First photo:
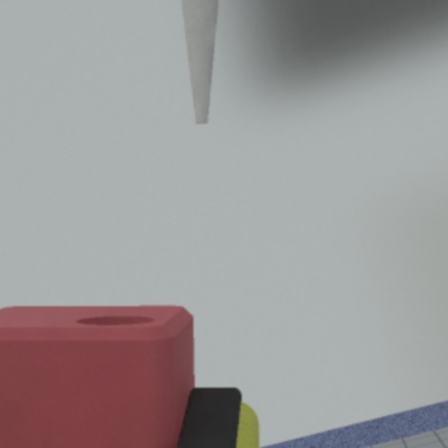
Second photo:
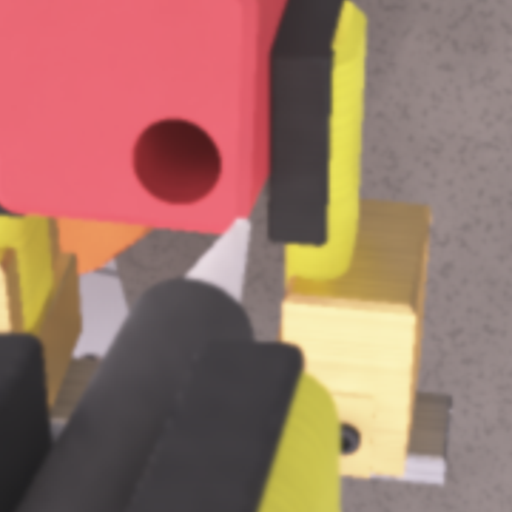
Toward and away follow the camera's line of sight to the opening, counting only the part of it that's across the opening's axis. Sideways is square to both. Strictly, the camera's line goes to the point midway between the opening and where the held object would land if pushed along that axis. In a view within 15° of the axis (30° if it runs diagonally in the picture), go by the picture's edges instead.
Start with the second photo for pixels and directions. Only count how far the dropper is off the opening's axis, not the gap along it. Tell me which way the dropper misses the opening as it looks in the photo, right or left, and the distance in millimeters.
Right, 11 millimeters
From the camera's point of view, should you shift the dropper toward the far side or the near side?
The far side
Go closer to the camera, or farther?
Farther.
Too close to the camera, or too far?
Too close.
